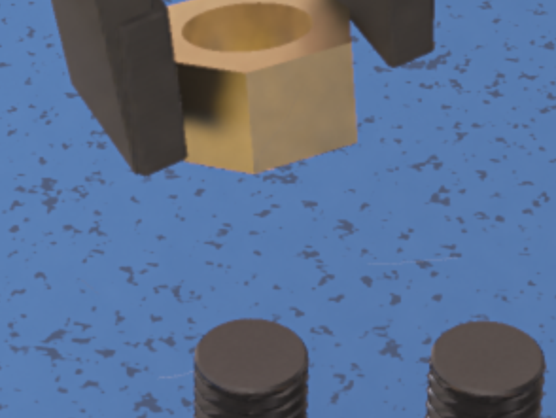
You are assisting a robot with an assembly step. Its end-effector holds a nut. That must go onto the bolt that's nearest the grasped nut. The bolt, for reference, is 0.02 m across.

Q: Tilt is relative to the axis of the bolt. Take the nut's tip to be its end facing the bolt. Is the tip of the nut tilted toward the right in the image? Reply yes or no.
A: yes
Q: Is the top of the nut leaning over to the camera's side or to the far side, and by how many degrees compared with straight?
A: To the far side, 12 degrees.
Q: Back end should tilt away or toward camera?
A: toward
